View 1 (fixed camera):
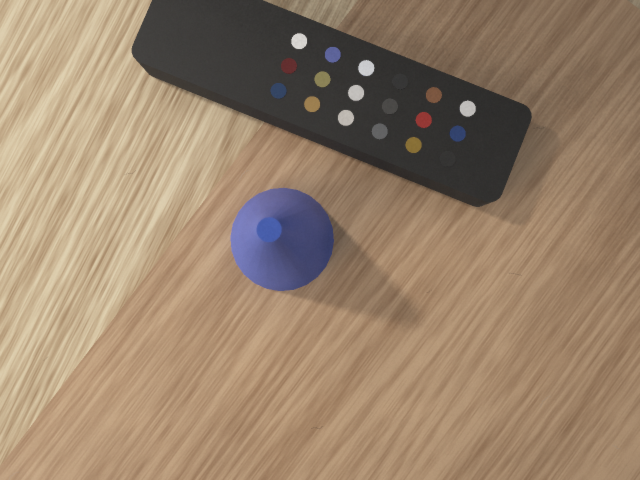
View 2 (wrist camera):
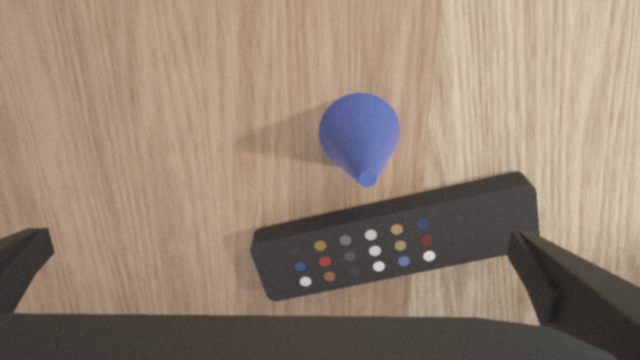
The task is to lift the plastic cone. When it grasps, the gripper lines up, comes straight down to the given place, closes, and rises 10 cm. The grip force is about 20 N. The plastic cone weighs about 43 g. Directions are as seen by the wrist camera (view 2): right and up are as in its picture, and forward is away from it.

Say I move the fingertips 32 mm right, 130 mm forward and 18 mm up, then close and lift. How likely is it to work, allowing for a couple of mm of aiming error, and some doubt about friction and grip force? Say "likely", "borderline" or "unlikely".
likely

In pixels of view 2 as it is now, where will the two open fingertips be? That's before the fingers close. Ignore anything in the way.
(258, 171) and (472, 172)

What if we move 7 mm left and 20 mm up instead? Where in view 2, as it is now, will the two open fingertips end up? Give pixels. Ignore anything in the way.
(21, 153) and (476, 155)

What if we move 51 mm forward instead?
(134, 221) and (450, 223)
